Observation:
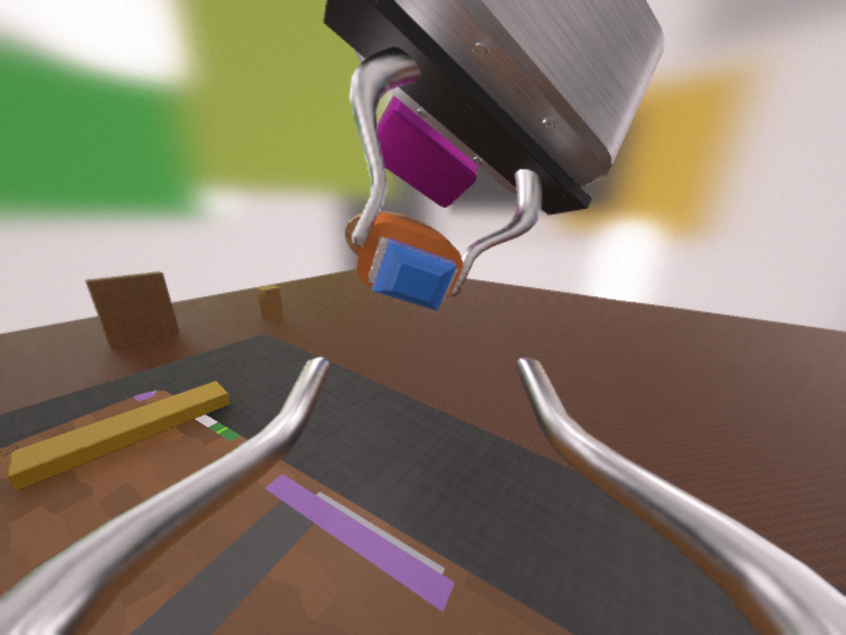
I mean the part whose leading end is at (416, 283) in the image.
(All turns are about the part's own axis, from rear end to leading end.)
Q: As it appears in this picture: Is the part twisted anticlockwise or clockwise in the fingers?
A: anticlockwise

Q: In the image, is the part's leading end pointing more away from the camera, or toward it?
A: toward

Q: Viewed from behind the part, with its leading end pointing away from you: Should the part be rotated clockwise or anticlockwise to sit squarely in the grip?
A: anticlockwise

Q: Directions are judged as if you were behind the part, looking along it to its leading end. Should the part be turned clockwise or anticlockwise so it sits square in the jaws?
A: anticlockwise

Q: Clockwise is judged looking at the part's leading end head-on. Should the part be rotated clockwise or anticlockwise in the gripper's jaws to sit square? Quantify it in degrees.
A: 12 deg clockwise
